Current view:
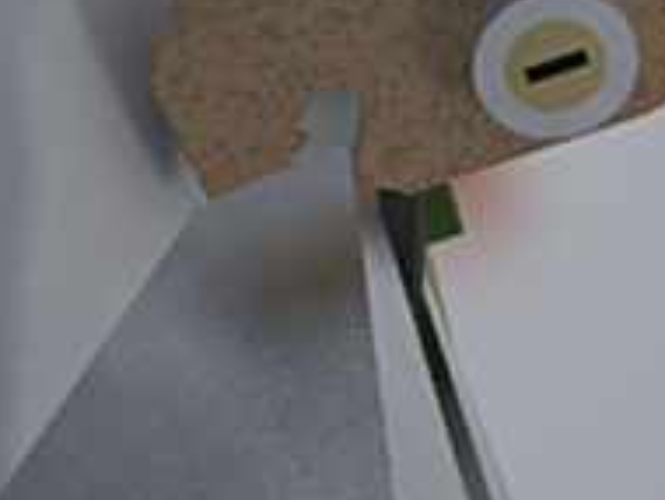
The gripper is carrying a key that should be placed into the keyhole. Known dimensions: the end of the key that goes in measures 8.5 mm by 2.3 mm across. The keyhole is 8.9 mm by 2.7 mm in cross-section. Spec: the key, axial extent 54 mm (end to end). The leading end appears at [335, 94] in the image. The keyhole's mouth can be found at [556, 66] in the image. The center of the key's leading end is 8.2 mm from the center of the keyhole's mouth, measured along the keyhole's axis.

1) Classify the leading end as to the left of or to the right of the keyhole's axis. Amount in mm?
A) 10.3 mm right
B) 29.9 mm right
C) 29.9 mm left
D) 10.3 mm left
C
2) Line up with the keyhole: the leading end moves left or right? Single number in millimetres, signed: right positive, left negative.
29.9
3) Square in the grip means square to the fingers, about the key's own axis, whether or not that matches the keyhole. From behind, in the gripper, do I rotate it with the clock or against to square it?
against
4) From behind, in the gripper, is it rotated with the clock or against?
with
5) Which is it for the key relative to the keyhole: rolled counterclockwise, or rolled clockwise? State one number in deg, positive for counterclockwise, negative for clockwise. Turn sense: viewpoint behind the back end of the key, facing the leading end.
-5
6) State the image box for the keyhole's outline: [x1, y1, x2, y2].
[522, 47, 589, 85]
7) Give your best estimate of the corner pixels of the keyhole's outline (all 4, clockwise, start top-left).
[522, 68], [584, 47], [589, 64], [528, 85]
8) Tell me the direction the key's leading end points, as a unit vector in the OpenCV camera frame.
[0.11, -0.46, 0.88]
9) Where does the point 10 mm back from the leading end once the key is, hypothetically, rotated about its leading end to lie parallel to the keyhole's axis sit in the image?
[334, 133]
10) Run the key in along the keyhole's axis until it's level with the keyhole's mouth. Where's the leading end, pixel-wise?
[336, 66]
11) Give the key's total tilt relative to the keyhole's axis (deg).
4°
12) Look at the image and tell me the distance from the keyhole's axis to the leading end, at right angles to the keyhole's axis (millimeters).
30.2 mm
